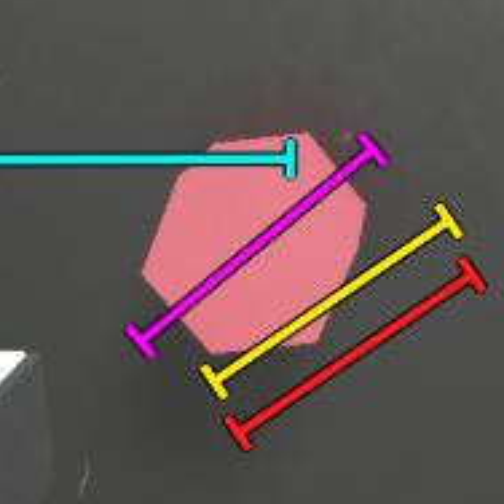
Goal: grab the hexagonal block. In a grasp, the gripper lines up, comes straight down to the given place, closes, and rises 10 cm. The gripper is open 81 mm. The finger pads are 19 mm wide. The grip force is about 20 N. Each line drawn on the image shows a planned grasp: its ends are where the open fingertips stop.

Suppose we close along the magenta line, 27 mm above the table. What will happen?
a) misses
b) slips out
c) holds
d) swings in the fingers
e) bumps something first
c
